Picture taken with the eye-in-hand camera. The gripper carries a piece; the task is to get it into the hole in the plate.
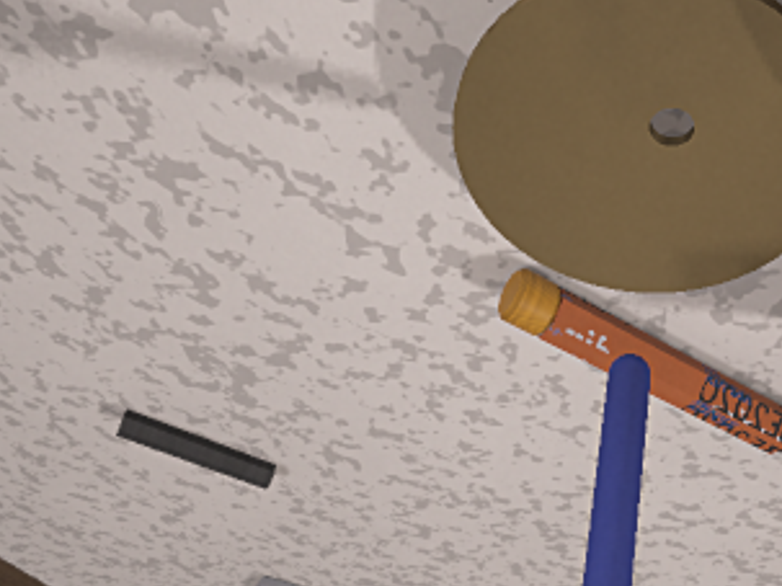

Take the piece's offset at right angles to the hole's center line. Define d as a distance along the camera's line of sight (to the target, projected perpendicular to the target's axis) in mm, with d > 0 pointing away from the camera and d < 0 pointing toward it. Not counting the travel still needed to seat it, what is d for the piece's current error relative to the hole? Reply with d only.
13.6
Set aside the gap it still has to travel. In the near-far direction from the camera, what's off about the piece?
It's too far from the camera.
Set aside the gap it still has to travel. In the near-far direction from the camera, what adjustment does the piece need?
Move it nearer the camera.
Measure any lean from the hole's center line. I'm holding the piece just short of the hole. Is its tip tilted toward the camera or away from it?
Away from the camera.
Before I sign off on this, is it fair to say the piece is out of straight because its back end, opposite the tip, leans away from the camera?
No
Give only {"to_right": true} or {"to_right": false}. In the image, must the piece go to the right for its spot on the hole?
{"to_right": true}
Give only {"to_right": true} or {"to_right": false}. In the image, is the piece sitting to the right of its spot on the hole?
{"to_right": false}
